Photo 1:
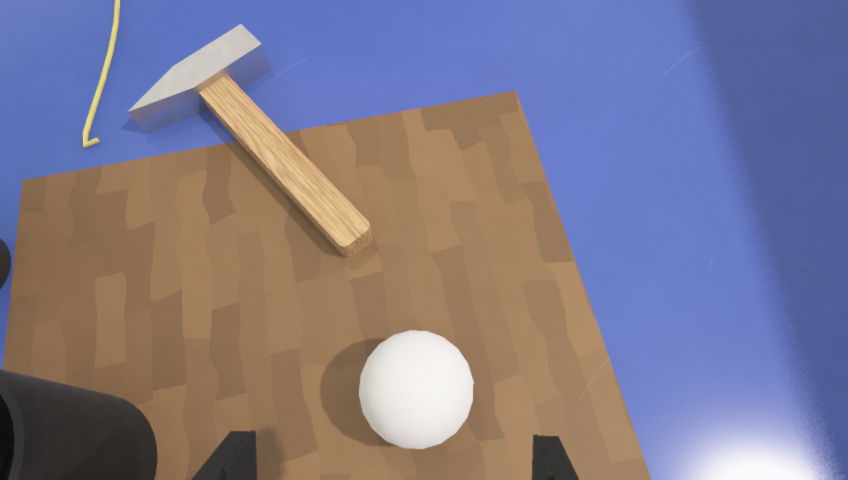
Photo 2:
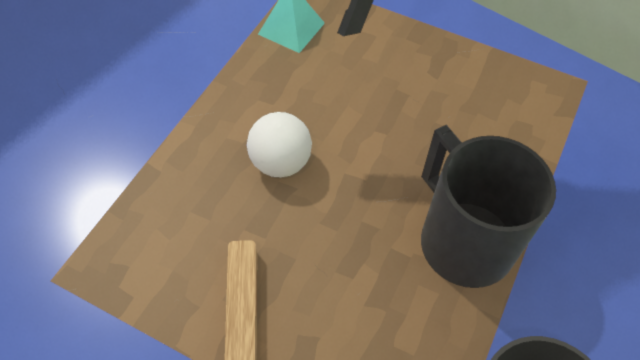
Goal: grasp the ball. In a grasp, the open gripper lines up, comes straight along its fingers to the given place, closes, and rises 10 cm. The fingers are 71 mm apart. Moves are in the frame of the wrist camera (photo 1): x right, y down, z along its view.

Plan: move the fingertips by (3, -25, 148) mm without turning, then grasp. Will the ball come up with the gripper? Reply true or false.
false

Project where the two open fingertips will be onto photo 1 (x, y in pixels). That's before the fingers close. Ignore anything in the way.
(349, 305) and (480, 306)
